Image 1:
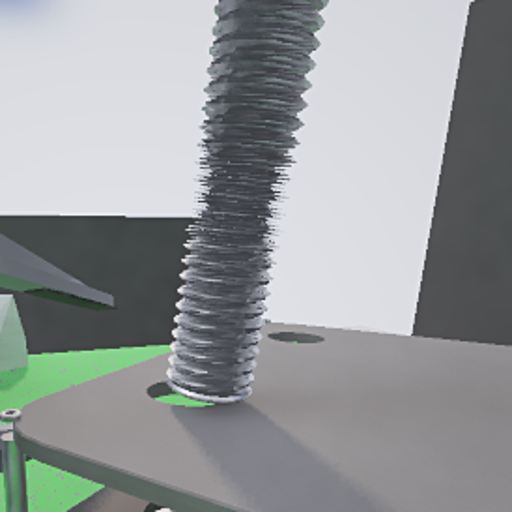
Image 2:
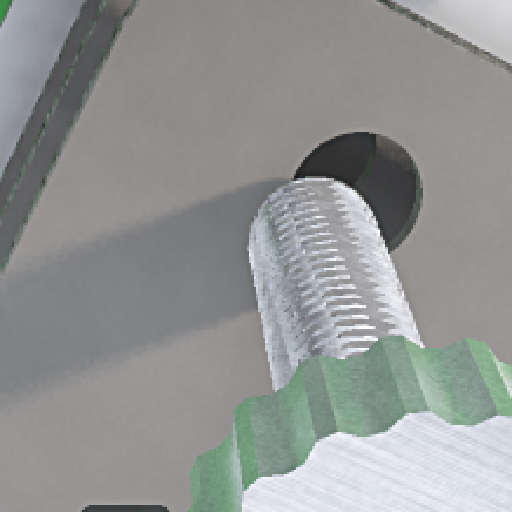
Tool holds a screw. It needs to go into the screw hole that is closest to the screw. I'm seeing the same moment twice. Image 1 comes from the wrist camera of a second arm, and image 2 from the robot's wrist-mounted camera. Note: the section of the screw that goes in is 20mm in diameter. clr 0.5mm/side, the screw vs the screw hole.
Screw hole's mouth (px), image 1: (188, 391)
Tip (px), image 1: (207, 388)
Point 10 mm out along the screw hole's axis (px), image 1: (190, 352)
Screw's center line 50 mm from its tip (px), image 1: (246, 152)
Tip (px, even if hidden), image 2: (311, 235)
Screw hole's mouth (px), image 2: (354, 200)
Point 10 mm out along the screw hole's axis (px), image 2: (368, 216)
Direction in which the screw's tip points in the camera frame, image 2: [0.03, -0.53, 0.85]
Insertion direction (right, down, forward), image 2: [-0.03, -0.44, 0.90]
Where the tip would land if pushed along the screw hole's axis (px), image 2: (307, 230)
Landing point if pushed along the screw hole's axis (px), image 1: (206, 402)

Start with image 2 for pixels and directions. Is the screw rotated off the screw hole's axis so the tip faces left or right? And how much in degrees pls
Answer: Right, 3°

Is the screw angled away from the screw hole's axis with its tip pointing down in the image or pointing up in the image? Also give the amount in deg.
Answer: Up, 6°

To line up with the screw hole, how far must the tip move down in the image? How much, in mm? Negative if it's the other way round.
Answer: -5

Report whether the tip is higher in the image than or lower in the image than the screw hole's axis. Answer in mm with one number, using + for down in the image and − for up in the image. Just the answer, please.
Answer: +5

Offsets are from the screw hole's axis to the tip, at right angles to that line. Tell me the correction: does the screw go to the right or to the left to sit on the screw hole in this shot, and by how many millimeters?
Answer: To the right, 7 millimeters

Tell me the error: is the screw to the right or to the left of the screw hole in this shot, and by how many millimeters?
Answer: To the left, 7 millimeters

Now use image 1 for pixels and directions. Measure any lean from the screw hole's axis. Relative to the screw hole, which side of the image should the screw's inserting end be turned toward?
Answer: Right

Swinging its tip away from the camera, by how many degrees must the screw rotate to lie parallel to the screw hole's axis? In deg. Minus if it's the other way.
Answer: -4

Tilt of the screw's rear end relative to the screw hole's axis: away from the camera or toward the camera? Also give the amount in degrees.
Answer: Toward, 4°
